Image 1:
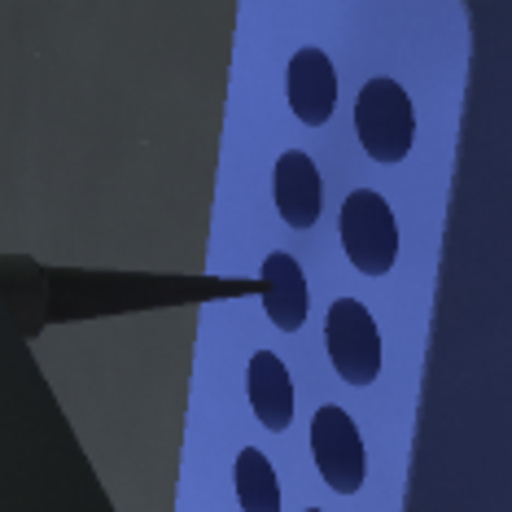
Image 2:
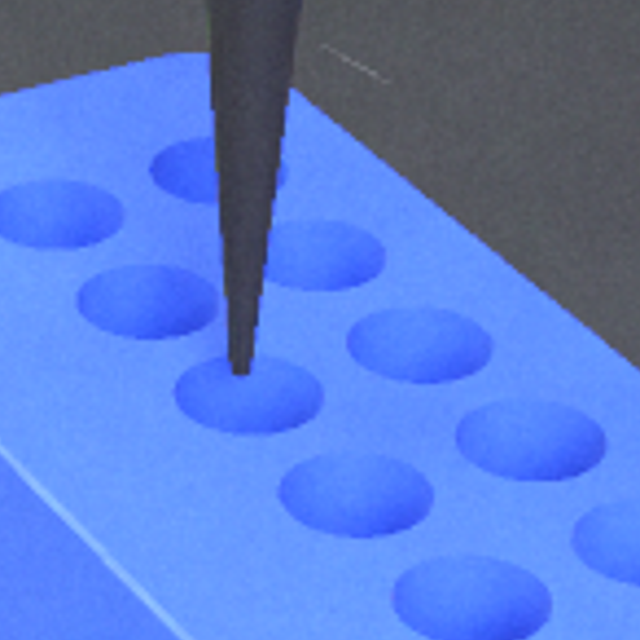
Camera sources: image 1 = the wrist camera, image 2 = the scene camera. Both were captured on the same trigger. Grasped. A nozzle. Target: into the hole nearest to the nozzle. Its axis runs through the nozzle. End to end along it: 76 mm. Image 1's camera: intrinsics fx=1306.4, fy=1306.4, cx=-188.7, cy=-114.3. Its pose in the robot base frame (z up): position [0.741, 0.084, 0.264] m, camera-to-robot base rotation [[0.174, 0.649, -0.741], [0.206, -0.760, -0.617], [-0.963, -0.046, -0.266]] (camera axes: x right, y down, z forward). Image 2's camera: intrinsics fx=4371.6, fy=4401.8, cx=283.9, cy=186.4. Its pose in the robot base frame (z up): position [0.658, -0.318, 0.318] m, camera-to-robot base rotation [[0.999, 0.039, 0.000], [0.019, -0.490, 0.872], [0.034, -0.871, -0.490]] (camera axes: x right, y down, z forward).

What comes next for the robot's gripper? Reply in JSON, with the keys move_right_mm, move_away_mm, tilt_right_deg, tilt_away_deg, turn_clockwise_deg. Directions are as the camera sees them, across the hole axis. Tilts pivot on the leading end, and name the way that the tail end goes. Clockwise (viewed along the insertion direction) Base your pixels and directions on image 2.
{"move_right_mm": 0.7, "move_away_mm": -0.3, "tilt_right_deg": 0, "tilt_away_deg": 0, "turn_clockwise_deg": 0}
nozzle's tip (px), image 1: (271, 286)
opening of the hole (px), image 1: (283, 291)
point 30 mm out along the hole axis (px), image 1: (83, 299)
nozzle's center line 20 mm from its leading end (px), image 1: (139, 291)
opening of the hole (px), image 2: (249, 394)
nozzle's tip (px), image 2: (240, 370)
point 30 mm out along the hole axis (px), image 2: (262, 15)
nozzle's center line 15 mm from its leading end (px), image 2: (246, 185)
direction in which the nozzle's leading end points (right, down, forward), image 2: [-0.03, 0.87, 0.49]
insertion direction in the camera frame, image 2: [-0.03, 0.87, 0.49]
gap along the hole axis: 1.7 mm
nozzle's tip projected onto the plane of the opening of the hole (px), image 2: (239, 391)
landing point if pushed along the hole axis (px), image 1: (281, 285)

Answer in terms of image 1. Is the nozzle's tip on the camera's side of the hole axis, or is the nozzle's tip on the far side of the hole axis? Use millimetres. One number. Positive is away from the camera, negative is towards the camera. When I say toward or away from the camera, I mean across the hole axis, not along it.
0.1

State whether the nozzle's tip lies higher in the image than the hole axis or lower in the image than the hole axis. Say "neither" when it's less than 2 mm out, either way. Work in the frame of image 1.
neither

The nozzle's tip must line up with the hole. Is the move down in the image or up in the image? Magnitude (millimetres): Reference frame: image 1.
0.7 mm down
